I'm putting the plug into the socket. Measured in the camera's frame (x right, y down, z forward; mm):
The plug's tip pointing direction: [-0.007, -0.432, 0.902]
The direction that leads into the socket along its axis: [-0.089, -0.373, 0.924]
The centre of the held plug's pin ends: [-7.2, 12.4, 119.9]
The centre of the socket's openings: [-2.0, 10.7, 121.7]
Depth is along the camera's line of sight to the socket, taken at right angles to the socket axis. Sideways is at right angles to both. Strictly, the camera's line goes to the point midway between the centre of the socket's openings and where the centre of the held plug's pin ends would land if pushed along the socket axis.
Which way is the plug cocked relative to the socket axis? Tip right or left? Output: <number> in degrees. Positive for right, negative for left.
5
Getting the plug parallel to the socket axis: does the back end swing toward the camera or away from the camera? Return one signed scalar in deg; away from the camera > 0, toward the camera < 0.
-3
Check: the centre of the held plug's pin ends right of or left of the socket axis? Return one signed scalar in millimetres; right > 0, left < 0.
-5.4
